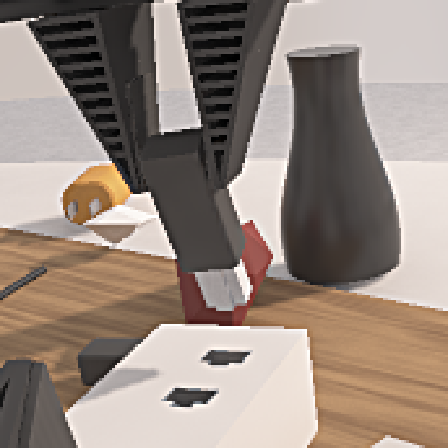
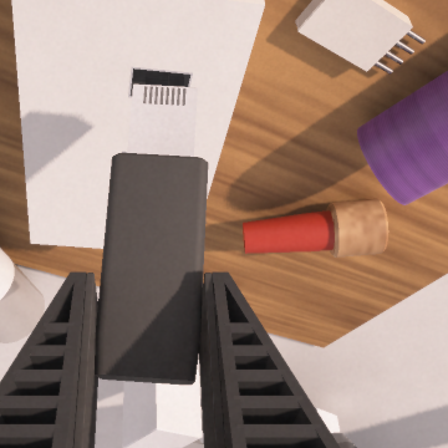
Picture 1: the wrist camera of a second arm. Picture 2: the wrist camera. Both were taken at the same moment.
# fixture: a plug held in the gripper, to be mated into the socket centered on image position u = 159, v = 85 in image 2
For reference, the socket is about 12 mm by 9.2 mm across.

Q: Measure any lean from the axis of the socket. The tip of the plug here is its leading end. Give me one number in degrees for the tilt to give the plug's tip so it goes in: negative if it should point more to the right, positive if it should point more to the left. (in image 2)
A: +5°
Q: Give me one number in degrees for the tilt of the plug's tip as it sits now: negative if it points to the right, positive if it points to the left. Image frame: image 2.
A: -5°
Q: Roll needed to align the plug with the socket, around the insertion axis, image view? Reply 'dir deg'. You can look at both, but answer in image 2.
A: cw 7
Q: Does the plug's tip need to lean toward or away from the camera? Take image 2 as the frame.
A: It needs to lean away from the camera.
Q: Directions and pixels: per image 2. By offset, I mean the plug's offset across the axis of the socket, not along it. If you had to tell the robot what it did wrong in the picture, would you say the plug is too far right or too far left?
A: I'd say it's too far right.
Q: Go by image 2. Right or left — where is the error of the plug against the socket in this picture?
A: Right
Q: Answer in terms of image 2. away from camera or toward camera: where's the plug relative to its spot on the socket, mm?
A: toward camera, 8.7 mm
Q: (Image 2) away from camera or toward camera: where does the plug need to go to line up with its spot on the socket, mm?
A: away from camera, 8.7 mm
